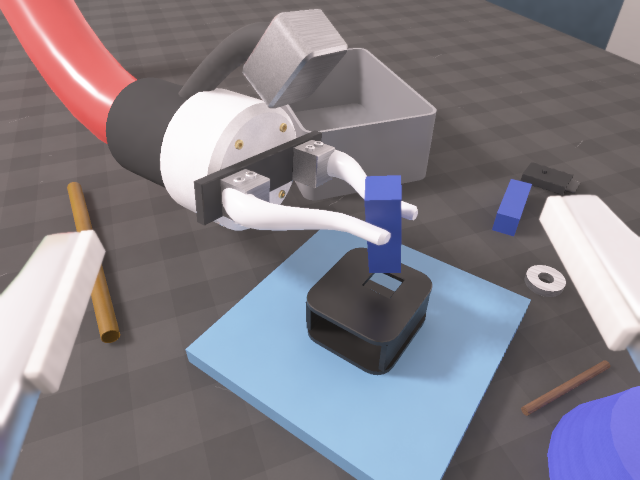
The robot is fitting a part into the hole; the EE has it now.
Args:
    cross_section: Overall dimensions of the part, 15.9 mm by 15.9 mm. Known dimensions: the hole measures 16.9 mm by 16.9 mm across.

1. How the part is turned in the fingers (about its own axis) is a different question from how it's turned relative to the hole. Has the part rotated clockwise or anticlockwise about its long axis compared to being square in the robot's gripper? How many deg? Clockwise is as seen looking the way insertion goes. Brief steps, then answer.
Across its bottom, its midline runs from x=369, y=261 to x=400, y=260
Square in the fingers, that would run from x=371, y=255 to x=398, y=266
So it's rolled about 30° anticlockwise
Final answer: 30° anticlockwise
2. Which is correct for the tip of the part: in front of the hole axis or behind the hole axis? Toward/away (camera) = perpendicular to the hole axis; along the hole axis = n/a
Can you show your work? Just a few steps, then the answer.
Bottom at x=385, y=260, hole at x=383, y=281
Gap along the axis ≈ 17.6 mm
Pushed straight in, it lands at x=382, y=284
Its miss has a component of 3.2 px toward the viewer
Scale that way ≈ 1.31 px/mm
Offset = 3.2 / 1.31 = 2.4 mm
Final answer: In front
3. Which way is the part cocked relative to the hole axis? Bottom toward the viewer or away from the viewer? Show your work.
If it were straight, the part would be seen about 47° from end-on
It's seen about 40° from end-on
Its tail end leans 47 - 40 = 7° toward the viewer, so its bottom points away from the viewer
Final answer: Away
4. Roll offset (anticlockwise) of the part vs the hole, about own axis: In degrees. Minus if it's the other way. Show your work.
Across its bottom, its midline runs from x=369, y=261 to x=400, y=260
Matched to the hole, that would run from x=371, y=255 to x=398, y=266
So it's rolled about 30° anticlockwise
Final answer: +30
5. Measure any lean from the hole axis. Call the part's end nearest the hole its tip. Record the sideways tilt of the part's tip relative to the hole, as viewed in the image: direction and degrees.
Right, 5°
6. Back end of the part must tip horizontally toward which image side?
Right
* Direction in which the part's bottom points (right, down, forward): [0.12, 0.67, 0.73]
